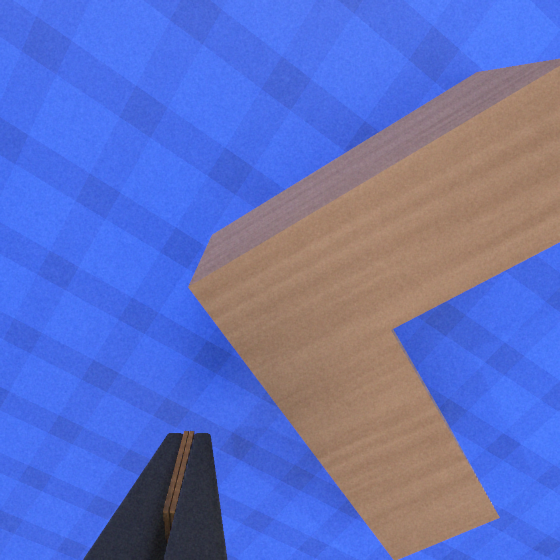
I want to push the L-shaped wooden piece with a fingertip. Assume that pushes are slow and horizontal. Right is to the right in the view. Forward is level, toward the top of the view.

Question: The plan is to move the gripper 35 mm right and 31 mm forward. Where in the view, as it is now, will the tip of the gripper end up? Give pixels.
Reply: [327, 345]

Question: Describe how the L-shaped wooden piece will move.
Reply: It slides along with almost no turn.

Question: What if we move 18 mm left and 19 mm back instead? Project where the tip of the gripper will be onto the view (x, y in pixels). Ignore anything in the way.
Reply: [130, 500]

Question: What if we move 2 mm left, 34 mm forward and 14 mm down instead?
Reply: [182, 308]
